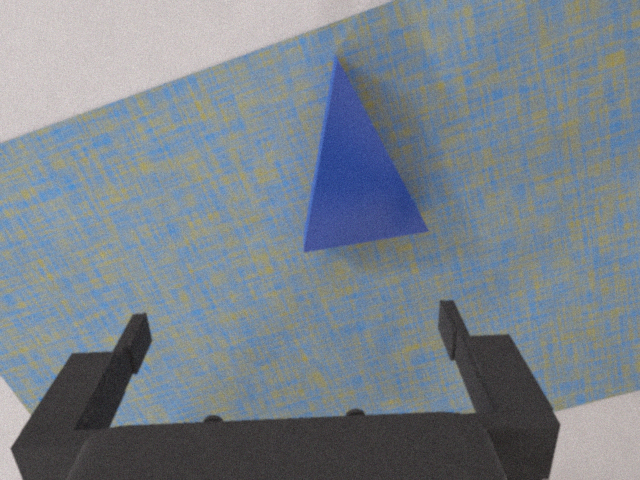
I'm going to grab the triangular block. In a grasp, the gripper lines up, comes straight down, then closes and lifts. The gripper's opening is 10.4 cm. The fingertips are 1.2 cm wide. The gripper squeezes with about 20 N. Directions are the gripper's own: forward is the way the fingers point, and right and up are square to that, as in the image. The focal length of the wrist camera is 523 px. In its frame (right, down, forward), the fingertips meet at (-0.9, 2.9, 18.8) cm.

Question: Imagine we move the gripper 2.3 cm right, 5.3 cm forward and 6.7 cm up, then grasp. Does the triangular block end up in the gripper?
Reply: Yes

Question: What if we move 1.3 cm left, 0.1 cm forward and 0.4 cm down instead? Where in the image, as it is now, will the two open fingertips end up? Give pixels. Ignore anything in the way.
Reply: (116, 336) and (400, 323)

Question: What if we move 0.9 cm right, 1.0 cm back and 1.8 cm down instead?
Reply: (176, 383) and (467, 371)

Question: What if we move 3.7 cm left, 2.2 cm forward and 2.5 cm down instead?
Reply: (86, 349) and (335, 338)

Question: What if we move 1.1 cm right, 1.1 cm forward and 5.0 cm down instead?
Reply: (203, 410) and (451, 399)

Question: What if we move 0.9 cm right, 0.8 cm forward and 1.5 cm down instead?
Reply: (185, 345) and (454, 333)

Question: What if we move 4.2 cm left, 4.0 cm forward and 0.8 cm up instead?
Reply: (71, 261) and (318, 250)

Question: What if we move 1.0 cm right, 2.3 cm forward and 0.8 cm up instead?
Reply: (188, 274) and (452, 263)

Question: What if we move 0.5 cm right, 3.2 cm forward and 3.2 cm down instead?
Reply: (193, 345) and (429, 335)
